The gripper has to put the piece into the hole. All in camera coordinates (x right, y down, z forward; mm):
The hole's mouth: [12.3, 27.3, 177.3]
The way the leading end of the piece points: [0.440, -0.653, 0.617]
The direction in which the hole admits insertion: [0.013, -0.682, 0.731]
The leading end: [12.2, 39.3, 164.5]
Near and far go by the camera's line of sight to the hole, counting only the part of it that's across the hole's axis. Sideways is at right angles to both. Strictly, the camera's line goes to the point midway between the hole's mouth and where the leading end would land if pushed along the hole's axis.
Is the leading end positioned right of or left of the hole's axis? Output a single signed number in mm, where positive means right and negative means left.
0.2
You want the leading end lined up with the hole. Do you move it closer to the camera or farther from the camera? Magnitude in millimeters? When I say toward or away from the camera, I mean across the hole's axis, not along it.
0.1 mm closer
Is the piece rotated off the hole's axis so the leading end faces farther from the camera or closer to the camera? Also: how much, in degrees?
1° closer
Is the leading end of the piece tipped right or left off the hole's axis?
Right
